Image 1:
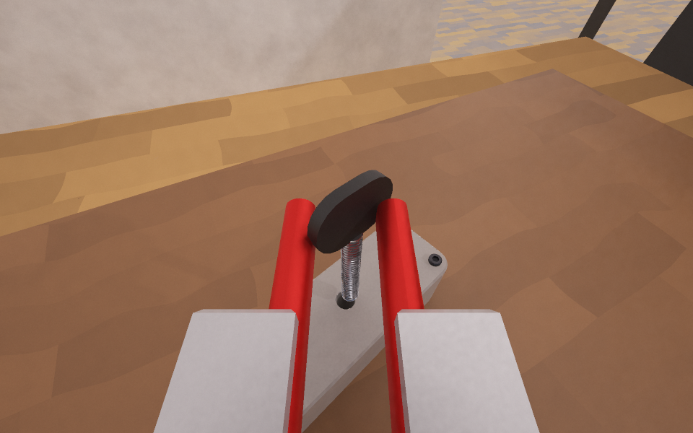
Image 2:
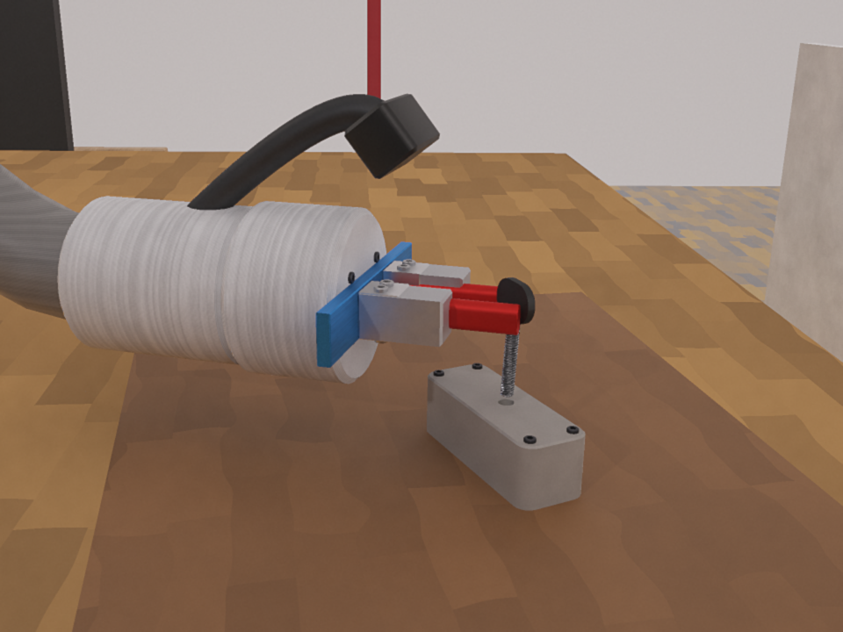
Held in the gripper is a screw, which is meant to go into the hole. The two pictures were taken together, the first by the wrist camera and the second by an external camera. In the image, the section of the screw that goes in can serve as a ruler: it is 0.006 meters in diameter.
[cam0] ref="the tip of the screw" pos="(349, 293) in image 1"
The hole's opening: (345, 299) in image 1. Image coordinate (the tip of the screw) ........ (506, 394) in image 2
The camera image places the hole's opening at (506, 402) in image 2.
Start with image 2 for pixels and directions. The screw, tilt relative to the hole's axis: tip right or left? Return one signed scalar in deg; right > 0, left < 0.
-2

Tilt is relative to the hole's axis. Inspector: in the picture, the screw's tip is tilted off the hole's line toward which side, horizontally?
Left

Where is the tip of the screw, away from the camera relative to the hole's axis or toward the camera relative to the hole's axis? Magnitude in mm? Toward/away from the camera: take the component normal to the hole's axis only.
toward, 1.5 mm

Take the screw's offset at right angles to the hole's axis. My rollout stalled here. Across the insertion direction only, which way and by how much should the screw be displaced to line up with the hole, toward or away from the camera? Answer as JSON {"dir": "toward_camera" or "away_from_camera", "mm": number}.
{"dir": "away_from_camera", "mm": 1.5}

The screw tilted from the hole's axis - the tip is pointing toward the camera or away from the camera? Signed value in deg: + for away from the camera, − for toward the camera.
1
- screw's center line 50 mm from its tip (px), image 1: (352, 187)
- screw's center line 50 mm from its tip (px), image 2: (517, 282)
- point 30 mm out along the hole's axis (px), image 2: (509, 336)
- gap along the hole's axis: 4.2 mm
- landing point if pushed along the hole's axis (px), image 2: (506, 403)
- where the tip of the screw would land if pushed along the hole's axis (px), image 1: (349, 298)
